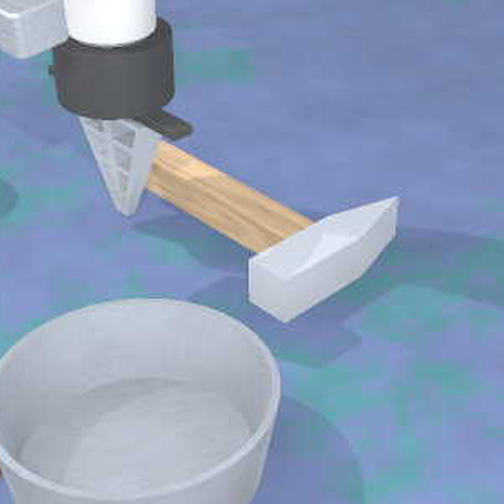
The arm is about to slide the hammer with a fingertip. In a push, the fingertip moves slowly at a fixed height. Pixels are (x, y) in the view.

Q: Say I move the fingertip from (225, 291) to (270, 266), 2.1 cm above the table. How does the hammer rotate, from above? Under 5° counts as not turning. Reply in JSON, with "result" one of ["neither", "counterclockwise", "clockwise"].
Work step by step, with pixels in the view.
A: In the view, it goes mostly right.
The center of mass is at (313, 253). Projected to the push's height, it's at (313, 241).
The push's line passes through the center of mass.
Pushing right, through the center of mass, slides it with almost no turn.
Answer: {"result": "neither"}
